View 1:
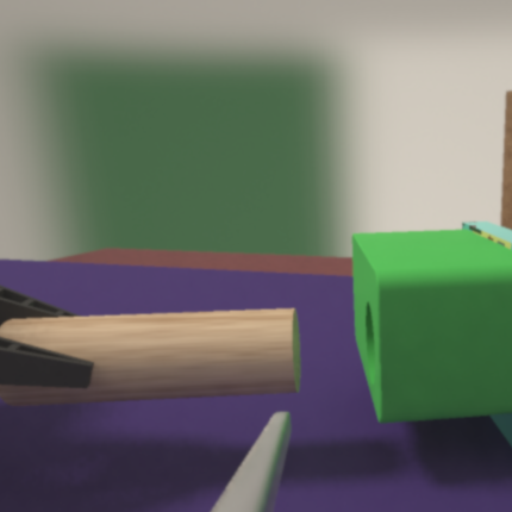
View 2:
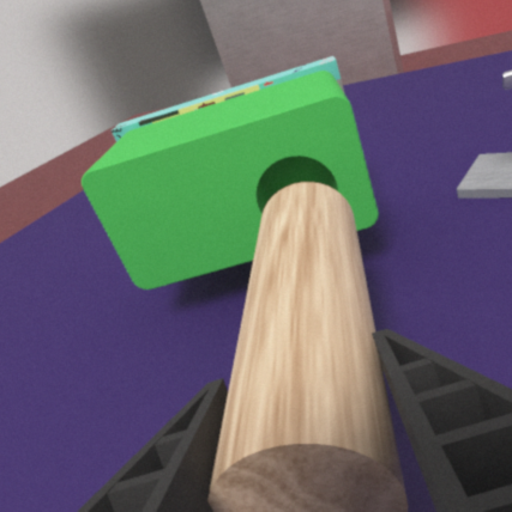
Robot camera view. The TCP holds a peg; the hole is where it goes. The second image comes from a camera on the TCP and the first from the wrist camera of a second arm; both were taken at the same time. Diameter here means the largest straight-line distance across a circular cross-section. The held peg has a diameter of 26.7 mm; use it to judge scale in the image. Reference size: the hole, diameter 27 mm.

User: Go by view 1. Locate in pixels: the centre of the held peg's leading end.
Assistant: (296, 350)

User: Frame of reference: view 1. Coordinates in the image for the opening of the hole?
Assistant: (370, 342)

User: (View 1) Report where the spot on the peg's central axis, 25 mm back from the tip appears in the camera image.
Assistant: (216, 354)

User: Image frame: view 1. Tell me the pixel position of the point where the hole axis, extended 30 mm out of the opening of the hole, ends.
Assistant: (276, 348)

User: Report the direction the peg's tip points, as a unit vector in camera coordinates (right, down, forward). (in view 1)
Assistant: [1.00, -0.04, 0.06]

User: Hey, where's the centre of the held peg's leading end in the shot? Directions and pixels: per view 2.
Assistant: (307, 225)

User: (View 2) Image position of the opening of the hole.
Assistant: (297, 195)

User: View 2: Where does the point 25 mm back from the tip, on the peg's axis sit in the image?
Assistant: (307, 272)

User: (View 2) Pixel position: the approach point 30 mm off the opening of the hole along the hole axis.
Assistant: (301, 236)

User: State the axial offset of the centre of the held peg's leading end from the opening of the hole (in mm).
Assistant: 23.6

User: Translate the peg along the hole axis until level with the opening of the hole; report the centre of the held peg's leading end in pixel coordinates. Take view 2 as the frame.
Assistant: (304, 194)

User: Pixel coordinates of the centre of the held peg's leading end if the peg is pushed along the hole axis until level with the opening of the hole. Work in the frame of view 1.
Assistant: (370, 346)

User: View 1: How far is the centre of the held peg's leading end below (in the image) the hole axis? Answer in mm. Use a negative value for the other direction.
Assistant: 1.0

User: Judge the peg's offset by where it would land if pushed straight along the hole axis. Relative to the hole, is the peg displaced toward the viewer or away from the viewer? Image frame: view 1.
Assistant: Toward the viewer

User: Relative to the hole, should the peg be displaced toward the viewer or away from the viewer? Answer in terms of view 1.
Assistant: Away from the viewer

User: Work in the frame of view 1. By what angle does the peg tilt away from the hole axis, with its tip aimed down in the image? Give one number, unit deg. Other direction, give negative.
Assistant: 1

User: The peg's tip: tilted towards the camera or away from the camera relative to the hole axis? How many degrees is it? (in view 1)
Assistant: 3° towards

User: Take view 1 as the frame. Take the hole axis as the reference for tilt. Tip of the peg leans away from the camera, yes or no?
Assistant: No

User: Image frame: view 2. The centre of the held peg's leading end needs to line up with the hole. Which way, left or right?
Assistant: Left

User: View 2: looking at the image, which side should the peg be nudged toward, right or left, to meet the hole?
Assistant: left
